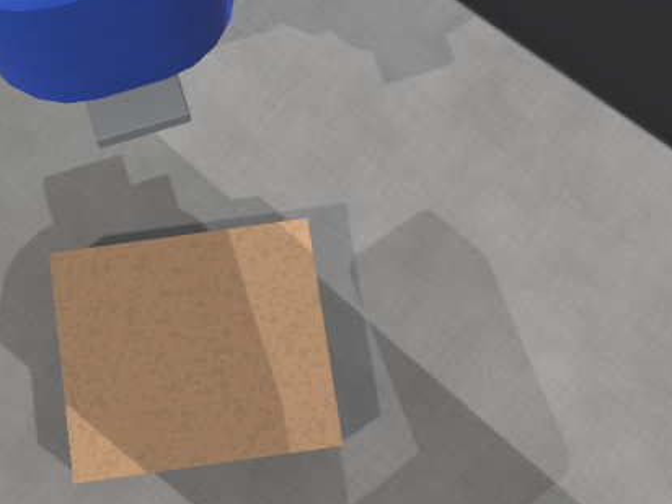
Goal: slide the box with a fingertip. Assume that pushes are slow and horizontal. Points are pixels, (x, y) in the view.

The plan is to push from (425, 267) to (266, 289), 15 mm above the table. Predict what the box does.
It slides, and turns counterclockwise by about 15° (seen from above).
